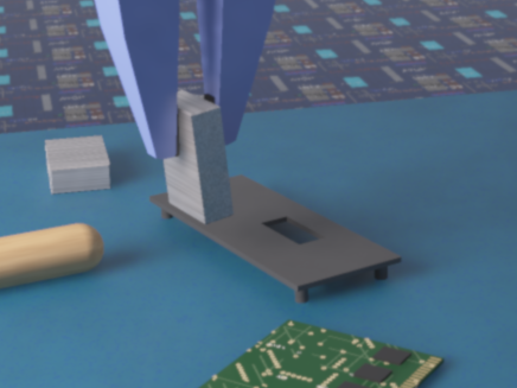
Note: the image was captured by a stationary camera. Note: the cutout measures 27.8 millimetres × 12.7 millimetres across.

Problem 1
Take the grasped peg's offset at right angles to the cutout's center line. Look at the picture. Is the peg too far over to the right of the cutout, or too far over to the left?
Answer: left
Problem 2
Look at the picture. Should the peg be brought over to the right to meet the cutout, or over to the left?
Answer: right
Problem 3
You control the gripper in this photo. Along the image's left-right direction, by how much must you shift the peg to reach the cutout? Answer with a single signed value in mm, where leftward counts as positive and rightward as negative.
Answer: -35.5 mm
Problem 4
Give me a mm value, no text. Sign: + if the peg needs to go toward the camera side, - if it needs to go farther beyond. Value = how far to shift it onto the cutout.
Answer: -20.7
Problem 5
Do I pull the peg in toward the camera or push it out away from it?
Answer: Push it out away from the camera, 20.7 mm.
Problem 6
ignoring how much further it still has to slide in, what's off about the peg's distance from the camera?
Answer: it's too close
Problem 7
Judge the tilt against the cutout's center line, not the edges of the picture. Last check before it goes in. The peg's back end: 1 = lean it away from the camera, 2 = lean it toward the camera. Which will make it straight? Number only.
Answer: 1
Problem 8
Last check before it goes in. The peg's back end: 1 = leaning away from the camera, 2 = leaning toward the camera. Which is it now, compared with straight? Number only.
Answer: 2
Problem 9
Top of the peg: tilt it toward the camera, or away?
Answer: Away
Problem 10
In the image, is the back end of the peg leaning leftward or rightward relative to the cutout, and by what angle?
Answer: Leftward, 5°
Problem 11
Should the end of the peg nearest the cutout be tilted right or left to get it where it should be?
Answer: left
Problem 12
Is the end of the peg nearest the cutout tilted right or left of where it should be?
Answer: right
